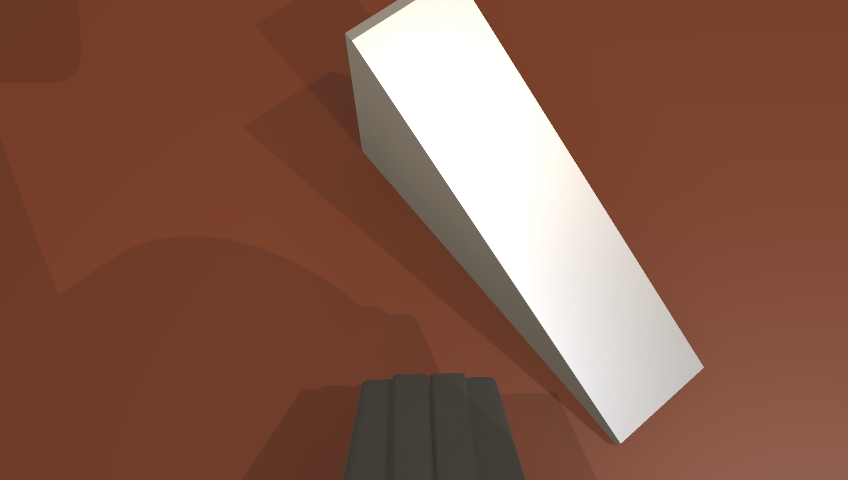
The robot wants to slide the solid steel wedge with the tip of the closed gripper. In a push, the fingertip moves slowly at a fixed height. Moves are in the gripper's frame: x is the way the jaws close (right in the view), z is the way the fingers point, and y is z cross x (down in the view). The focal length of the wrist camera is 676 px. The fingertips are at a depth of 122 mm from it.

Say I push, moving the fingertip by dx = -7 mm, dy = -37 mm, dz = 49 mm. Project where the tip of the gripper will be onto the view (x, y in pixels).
(389, 124)

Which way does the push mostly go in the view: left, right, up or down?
up

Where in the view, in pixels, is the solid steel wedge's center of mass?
(491, 186)

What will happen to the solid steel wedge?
It slides, and turns clockwise by about 15° (seen from above).

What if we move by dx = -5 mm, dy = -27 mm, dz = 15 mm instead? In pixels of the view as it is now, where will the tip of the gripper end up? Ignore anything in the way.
(400, 248)

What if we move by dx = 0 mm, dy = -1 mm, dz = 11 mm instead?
(427, 373)
